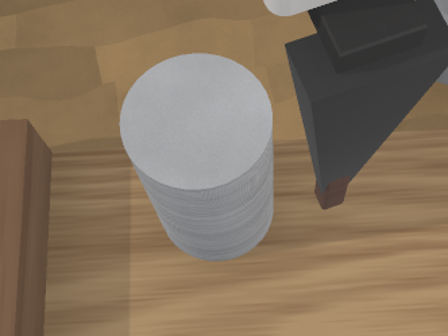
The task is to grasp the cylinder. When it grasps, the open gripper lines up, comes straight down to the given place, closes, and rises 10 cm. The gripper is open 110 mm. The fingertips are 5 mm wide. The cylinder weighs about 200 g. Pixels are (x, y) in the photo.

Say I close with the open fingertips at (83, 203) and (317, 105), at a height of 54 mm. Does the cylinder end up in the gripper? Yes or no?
Yes
